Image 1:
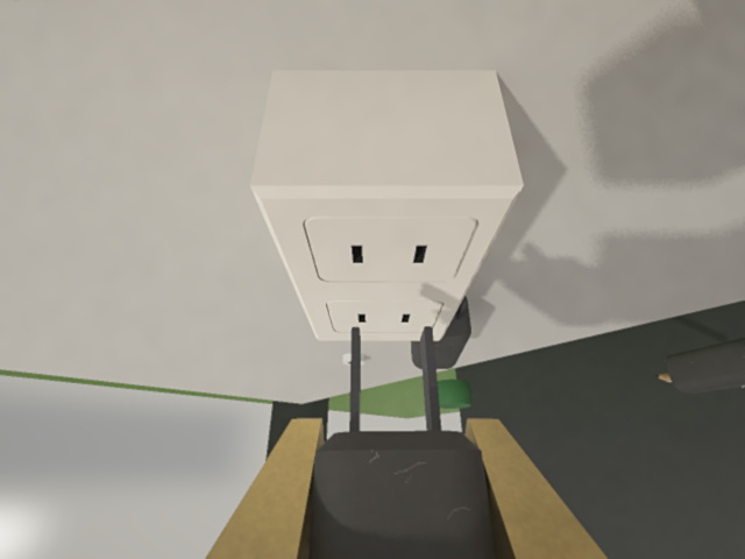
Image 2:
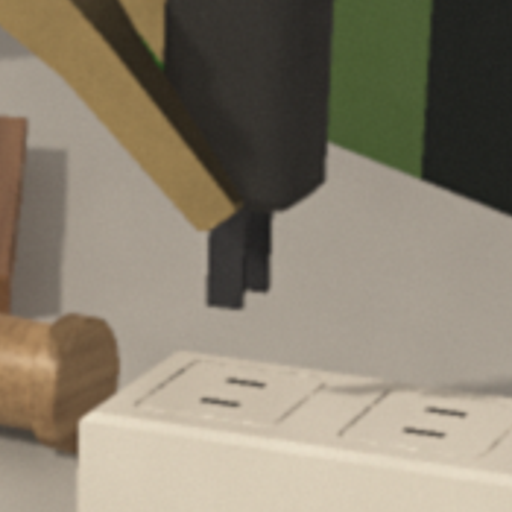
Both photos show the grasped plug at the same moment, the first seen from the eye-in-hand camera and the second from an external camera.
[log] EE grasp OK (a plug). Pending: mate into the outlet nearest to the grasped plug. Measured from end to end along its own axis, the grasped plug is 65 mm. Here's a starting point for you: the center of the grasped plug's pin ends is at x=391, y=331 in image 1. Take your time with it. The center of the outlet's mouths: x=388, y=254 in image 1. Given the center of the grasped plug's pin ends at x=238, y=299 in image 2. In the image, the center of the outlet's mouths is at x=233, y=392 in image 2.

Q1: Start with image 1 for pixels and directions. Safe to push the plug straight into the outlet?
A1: Yes. It's lined up and straight, so guide it straight in.
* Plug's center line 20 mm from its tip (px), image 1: x=395, y=452
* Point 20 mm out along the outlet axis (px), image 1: x=390, y=350
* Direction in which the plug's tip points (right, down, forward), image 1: [-0.01, -0.89, 0.46]
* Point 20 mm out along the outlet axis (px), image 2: x=238, y=278
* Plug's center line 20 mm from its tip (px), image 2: x=242, y=183
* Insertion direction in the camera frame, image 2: [-0.04, 0.95, 0.32]
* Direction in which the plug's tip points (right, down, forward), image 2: [-0.04, 0.95, 0.31]
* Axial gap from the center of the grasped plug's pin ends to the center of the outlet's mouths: 16.4 mm
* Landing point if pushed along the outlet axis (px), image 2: x=233, y=392
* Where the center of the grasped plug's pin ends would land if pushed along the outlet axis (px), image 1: x=389, y=254
